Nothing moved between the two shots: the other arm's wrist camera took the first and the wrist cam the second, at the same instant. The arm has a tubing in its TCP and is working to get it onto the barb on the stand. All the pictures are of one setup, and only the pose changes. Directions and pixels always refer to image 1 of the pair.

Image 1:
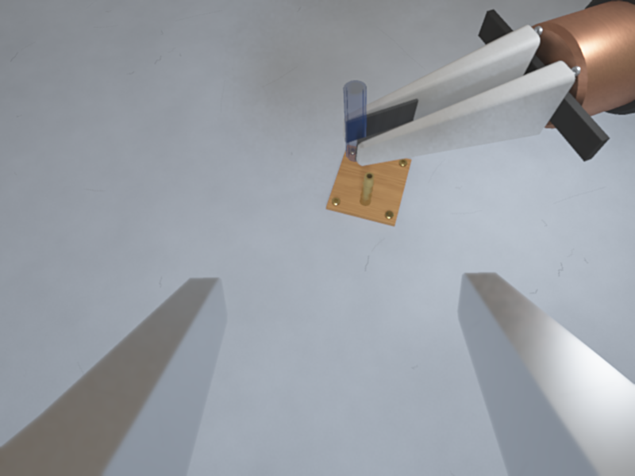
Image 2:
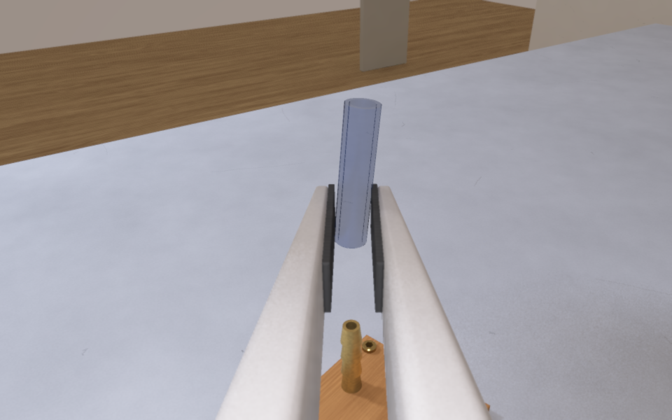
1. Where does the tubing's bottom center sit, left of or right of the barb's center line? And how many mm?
9.7 mm left
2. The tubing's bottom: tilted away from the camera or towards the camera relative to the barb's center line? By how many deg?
3° towards
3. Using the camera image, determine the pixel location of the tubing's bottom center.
[355, 154]

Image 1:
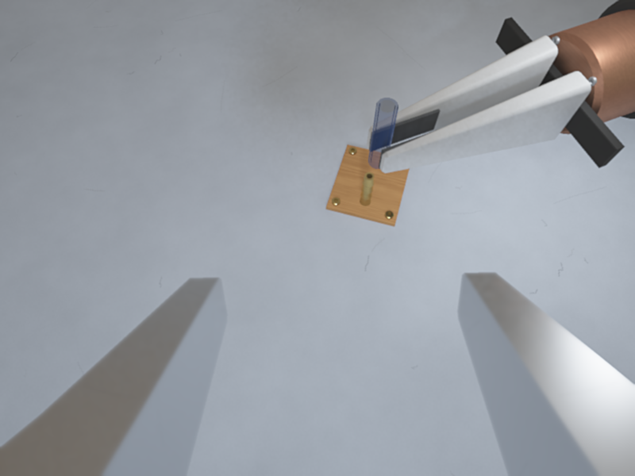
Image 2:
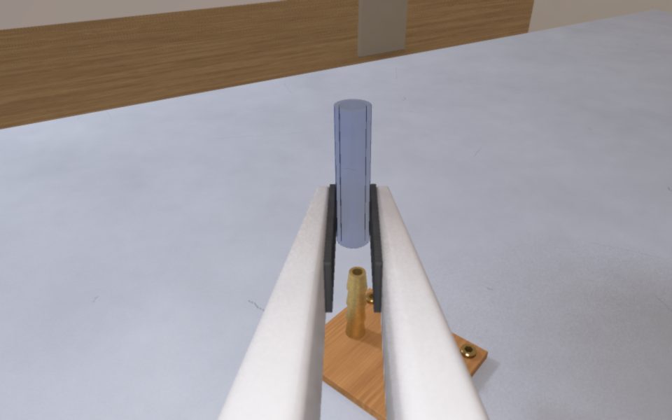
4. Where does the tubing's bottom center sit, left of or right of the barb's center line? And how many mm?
3.3 mm right
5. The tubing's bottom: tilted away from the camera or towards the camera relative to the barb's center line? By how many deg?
2° away
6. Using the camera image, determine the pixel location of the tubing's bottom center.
[377, 161]
